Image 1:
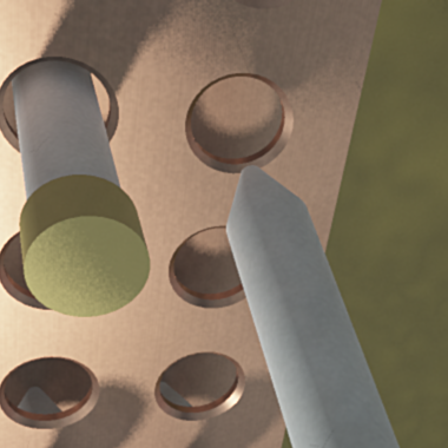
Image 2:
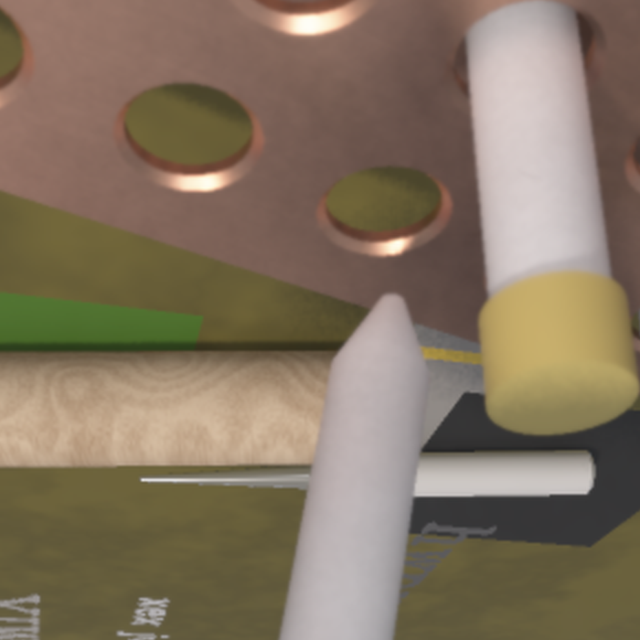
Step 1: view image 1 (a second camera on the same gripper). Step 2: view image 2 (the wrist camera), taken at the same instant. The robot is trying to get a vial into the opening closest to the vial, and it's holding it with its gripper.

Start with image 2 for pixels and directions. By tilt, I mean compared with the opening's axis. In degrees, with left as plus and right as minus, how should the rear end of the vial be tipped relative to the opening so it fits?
-10°
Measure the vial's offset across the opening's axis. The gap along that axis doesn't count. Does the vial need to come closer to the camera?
No.
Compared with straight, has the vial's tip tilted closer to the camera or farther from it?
Farther from the camera.
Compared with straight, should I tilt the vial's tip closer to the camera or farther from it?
Closer to the camera.
